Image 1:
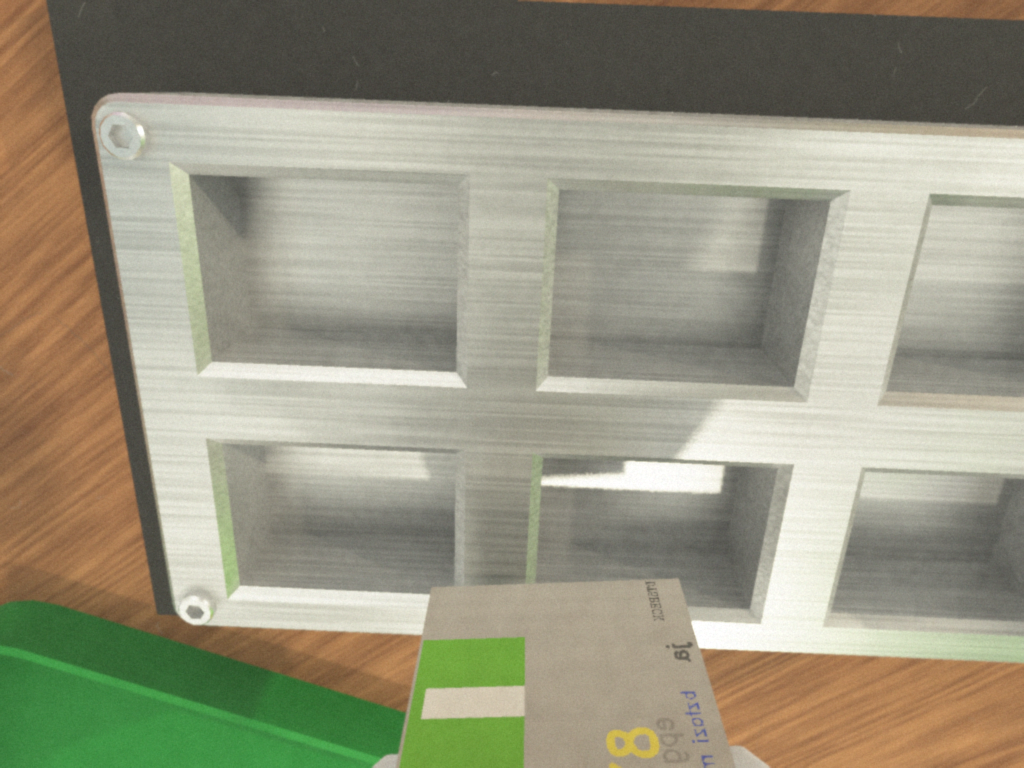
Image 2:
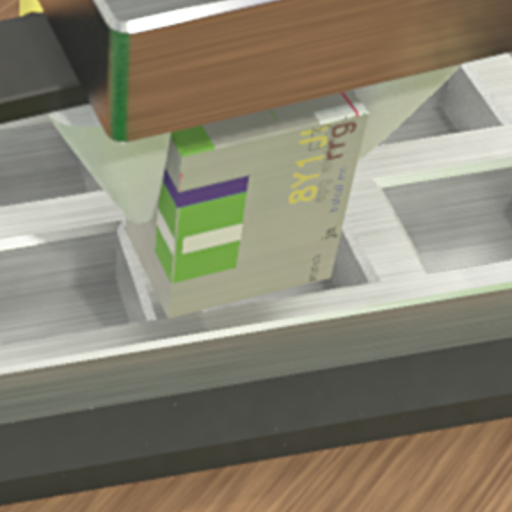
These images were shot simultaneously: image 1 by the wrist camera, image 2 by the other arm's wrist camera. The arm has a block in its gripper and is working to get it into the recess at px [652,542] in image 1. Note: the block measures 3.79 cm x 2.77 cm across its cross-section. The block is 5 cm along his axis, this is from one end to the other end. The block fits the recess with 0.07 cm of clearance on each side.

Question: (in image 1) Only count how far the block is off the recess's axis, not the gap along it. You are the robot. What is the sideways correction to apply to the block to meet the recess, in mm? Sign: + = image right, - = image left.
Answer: +18.3 mm
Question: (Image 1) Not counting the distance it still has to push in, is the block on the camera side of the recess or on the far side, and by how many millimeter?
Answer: On the far side, 8.4 mm.
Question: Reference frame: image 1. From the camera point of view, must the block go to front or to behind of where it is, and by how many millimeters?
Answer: To front, 8.4 mm
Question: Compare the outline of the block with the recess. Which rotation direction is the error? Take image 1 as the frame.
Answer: Counterclockwise
